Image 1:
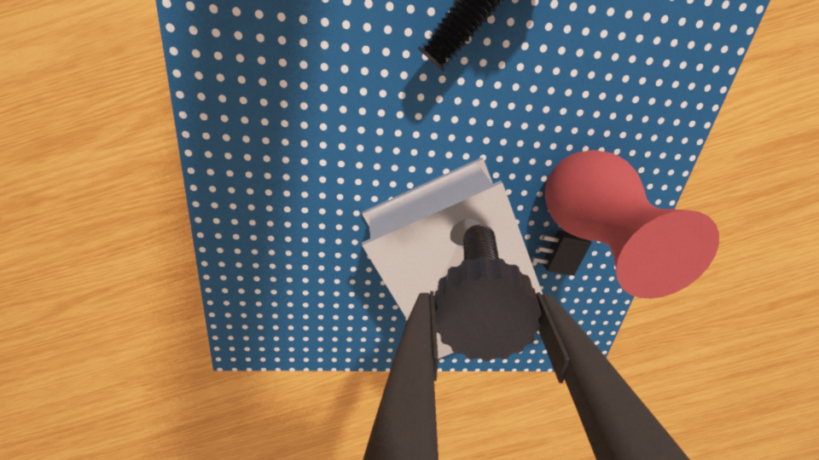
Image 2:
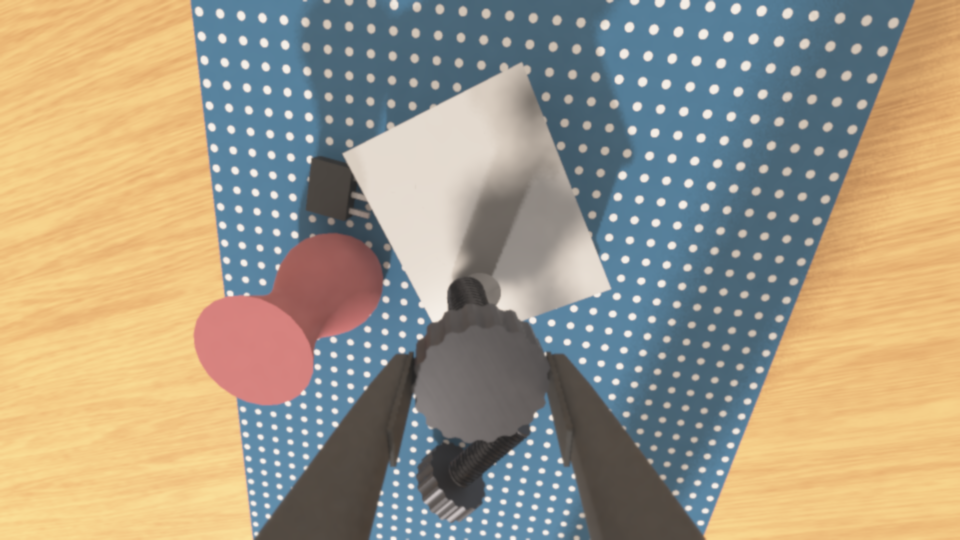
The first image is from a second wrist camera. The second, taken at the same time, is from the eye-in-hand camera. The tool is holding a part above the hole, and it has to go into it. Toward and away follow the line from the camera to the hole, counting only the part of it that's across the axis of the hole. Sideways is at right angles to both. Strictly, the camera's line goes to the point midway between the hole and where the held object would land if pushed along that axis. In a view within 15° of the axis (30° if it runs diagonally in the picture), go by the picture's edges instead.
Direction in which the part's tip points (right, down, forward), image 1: [0.11, -0.46, 0.88]
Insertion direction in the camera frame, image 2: [0.11, -0.34, 0.93]
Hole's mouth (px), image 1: [466, 234]
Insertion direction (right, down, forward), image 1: [-0.10, -0.48, 0.87]
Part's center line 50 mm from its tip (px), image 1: [484, 300]
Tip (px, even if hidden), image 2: [465, 293]
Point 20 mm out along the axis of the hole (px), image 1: [476, 255]
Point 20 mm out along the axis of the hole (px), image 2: [474, 313]
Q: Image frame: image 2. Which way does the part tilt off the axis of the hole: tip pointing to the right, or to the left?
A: Left
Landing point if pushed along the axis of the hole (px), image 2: [466, 290]
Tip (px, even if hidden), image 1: [479, 237]
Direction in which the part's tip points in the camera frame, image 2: [-0.10, -0.36, 0.93]
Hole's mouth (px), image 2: [480, 292]
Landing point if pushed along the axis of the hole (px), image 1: [477, 234]
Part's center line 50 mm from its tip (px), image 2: [478, 361]
